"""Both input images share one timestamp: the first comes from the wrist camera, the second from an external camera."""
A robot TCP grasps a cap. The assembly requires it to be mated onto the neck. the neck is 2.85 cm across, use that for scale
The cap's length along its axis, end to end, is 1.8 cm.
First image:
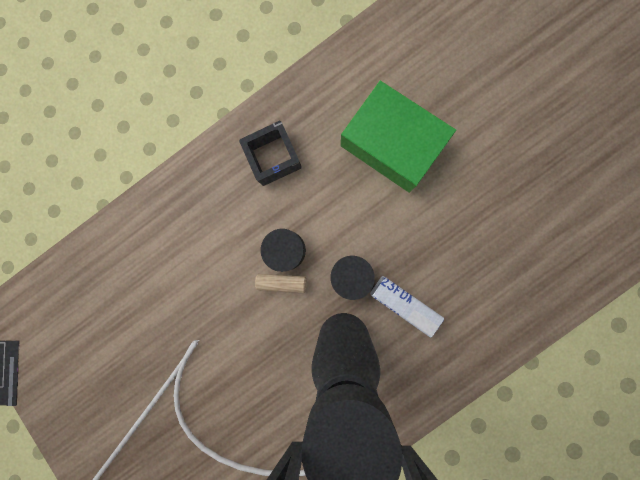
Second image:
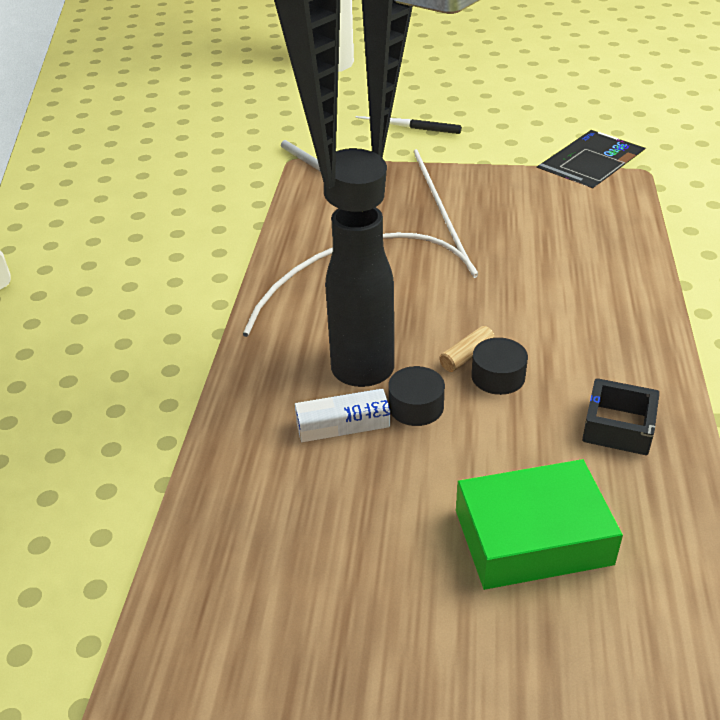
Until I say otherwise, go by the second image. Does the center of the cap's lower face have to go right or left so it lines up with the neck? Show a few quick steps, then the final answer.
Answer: Leading end at (354, 193), neck at (356, 216)
Gap along the axis ≈ 13.8 mm
Pushed straight on, it lands at (354, 215)
Its miss has a component of 2.0 px left
Scale that way ≈ 1.82 px/mm
Offset = 2.0 / 1.82 = 1.1 mm
=> Right

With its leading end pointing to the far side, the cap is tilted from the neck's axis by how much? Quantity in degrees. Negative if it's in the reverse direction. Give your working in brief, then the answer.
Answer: If it were straight, the cap would be seen about 59° from end-on
It's seen about 55° from end-on
Its back end leans 59 - 55 = 4° to the near side, so its leading end points to the far side
=> 4

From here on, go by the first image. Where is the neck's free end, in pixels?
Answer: (347, 408)

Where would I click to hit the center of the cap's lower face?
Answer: (349, 429)

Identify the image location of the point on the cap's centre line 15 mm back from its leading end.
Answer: (351, 449)

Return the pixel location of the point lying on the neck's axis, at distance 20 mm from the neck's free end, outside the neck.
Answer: (349, 435)

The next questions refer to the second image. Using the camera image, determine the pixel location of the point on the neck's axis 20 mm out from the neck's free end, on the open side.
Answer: (355, 183)

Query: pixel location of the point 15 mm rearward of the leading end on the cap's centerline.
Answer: (355, 170)

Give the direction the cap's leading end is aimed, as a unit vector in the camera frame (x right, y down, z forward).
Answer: [-0.05, 0.69, 0.72]

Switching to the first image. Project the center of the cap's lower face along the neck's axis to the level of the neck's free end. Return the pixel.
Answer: (348, 411)

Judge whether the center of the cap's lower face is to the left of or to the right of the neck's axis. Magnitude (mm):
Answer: Right, 0.3 mm
